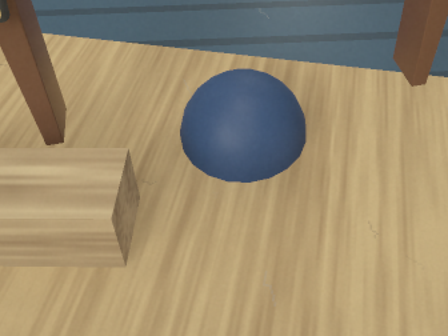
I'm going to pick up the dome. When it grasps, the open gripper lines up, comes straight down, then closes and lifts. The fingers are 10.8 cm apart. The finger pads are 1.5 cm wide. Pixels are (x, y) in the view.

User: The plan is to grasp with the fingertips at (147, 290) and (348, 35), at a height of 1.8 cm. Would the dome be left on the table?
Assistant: Yes.
